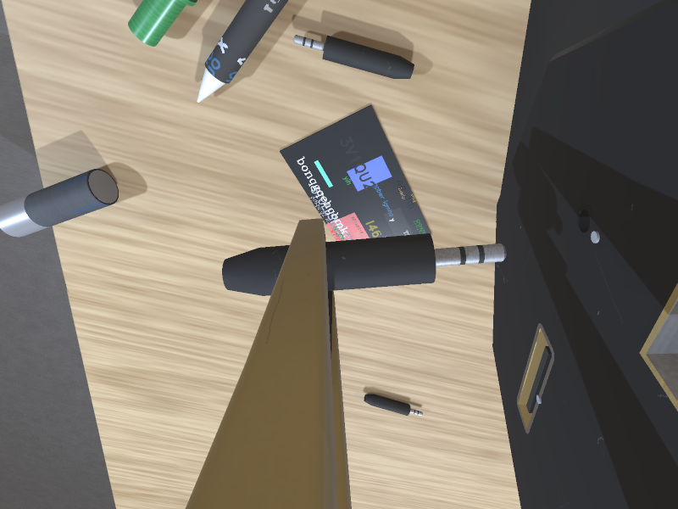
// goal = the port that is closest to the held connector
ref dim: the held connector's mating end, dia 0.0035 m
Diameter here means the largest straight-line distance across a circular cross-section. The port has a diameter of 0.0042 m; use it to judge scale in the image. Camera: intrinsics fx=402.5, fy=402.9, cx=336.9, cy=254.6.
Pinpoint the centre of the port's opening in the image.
(584,221)
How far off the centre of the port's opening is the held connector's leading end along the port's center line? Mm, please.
12.6 mm
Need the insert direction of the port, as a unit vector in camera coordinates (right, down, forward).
[0.99, -0.05, -0.11]
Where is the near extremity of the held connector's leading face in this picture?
(506,252)
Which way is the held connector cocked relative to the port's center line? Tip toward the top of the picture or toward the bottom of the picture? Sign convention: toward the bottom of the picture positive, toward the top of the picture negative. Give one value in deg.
-2
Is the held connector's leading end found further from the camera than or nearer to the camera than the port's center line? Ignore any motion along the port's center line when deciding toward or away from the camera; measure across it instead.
further
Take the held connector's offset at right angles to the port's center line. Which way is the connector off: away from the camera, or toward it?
away
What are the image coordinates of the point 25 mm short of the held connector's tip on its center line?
(374,262)
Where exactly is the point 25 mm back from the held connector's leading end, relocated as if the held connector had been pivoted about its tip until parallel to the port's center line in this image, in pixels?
(374,257)
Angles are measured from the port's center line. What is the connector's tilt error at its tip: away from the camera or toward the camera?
The tip is off by 3° away from the camera.
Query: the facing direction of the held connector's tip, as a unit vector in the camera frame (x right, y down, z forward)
[0.99, -0.08, -0.06]
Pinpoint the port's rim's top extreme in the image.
(583,209)
